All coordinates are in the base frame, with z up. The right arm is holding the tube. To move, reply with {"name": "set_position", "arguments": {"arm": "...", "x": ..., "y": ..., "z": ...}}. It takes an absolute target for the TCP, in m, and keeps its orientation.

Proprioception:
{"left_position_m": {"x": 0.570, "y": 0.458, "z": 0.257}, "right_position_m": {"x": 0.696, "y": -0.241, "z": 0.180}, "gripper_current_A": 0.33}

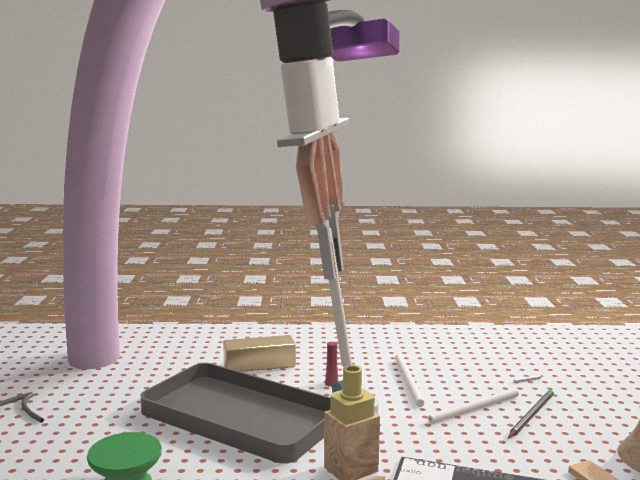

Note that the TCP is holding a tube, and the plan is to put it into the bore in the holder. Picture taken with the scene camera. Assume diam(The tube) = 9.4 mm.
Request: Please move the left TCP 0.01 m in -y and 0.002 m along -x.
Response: {"name": "set_position", "arguments": {"arm": "left", "x": 0.568, "y": 0.448, "z": 0.257}}
